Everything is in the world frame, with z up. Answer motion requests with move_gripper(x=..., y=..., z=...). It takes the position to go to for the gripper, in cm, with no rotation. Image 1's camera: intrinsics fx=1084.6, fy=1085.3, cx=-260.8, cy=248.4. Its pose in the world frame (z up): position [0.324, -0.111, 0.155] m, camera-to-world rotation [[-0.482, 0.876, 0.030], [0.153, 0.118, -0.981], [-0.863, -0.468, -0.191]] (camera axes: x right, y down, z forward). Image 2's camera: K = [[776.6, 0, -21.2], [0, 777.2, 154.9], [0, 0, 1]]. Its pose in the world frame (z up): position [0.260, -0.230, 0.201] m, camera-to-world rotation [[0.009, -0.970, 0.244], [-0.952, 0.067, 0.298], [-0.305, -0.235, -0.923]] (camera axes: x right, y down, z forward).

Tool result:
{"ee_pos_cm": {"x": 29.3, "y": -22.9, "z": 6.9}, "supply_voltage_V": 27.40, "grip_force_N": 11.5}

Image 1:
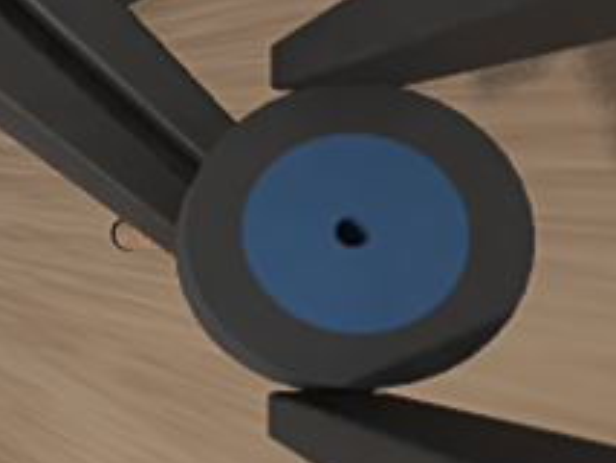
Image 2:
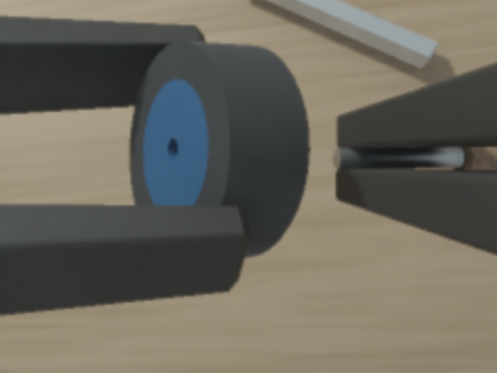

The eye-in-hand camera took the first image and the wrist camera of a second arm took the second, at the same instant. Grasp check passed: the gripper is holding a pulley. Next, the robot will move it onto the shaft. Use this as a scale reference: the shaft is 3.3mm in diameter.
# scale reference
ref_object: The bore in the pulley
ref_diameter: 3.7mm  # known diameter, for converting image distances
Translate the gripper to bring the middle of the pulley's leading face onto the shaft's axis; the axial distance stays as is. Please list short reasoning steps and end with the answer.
Now at {"x": 29.3, "y": -22.9, "z": 6.9}
Move by {"x": -0.2, "y": 0.0, "z": 0.2}
x: 29.3 - 0.2 = 29.1
y: -22.9 + 0.0 = -22.9
z: 6.9 + 0.2 = 7.1
Final answer: move_gripper(x=29.1, y=-22.9, z=7.1)
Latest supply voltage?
27.40 V
